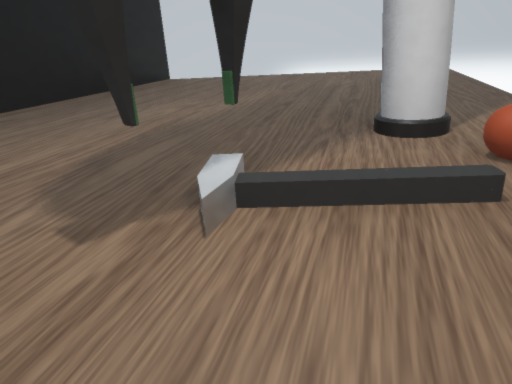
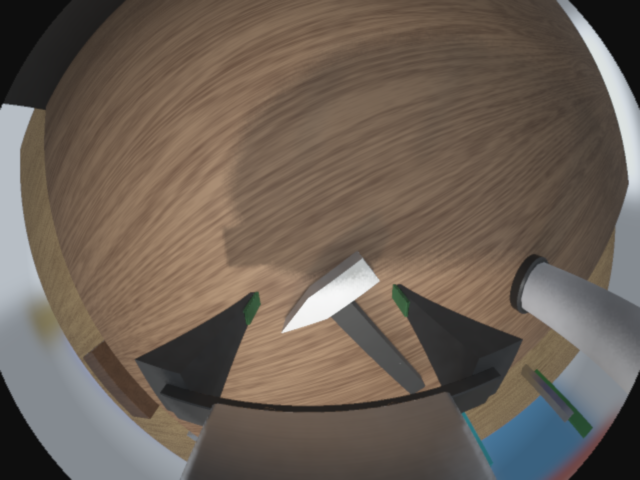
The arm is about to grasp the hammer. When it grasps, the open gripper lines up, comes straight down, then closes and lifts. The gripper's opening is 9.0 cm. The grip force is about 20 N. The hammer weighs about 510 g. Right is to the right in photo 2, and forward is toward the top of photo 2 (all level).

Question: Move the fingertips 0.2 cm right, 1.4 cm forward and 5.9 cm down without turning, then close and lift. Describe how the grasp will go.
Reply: A finger catches its edge, and pushes it aside.
